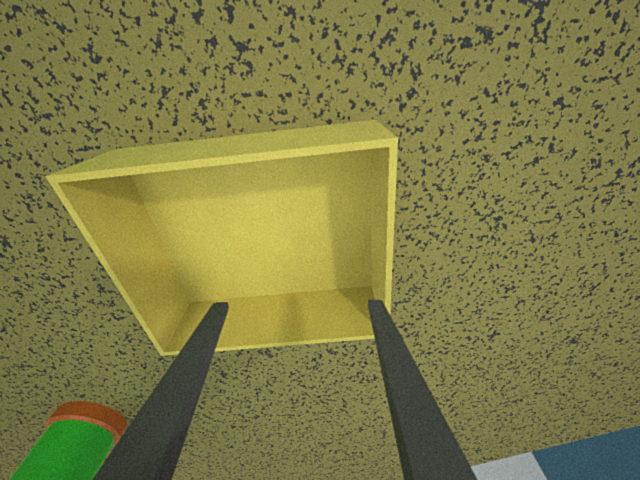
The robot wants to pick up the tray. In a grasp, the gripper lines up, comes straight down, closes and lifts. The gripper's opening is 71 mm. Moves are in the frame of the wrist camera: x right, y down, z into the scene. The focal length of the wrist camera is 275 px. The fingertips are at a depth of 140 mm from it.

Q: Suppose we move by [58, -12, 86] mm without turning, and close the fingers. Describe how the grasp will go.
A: It's held firmly, and lifts cleanly.
